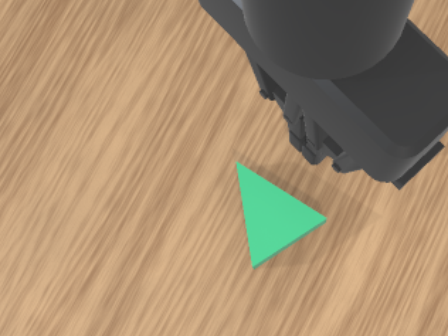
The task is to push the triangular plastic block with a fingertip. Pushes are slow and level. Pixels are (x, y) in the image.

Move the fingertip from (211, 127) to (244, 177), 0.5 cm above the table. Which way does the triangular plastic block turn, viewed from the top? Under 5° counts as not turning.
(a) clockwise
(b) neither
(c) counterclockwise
b
